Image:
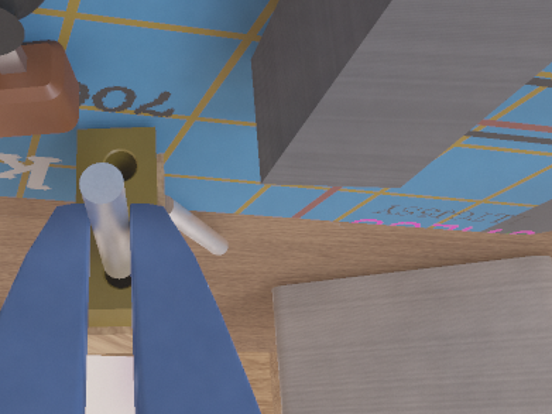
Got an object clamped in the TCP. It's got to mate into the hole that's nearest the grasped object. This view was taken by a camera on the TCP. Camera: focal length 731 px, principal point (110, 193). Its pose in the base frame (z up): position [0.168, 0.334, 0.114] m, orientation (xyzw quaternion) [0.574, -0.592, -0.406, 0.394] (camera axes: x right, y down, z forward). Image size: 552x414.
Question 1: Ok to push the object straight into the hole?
Yes. It's lined up and straight, so guide it straight in.

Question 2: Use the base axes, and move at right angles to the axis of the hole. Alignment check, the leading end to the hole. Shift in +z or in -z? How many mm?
0.0 mm

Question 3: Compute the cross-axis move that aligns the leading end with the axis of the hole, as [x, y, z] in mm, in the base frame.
[0.0, 0.0, 0.0]

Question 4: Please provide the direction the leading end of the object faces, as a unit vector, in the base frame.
[-1.00, -0.04, -0.01]
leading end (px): (119, 263)
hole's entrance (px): (121, 270)
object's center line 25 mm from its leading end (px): (113, 235)
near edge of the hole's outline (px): (124, 287)
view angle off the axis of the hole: 15°
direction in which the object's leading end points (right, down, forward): [0.07, 0.35, 0.93]
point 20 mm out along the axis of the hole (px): (116, 250)
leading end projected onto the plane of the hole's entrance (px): (121, 270)
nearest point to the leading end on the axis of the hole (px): (119, 263)
